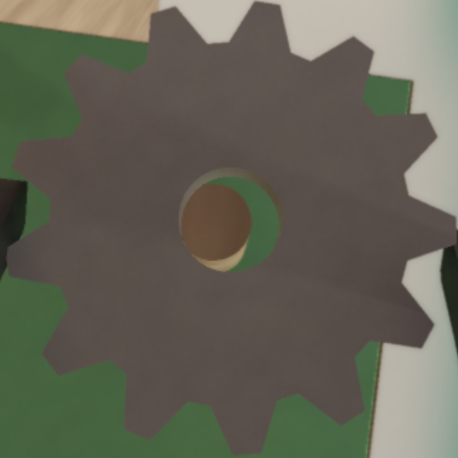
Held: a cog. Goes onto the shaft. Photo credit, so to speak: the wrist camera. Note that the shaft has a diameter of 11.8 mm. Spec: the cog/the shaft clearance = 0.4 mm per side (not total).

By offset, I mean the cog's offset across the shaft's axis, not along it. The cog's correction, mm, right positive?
-2 mm

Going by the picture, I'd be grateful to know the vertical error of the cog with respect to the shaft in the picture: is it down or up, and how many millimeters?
Down, 3 mm
